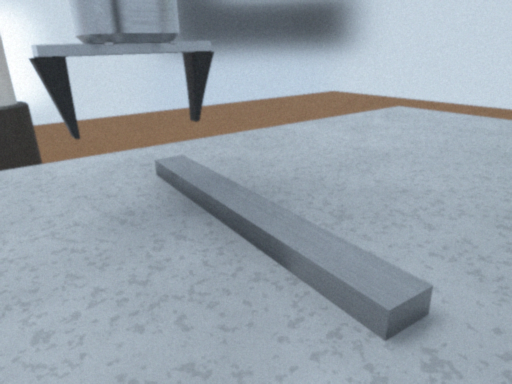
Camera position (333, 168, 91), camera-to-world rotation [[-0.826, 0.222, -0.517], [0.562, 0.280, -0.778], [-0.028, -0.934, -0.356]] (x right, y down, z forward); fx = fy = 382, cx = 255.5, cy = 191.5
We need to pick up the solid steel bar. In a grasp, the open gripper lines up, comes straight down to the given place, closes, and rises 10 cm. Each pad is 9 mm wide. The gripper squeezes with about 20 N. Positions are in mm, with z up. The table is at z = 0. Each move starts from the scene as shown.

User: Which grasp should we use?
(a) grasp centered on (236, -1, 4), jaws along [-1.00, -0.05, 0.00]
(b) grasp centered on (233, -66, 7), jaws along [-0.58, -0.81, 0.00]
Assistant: (a)
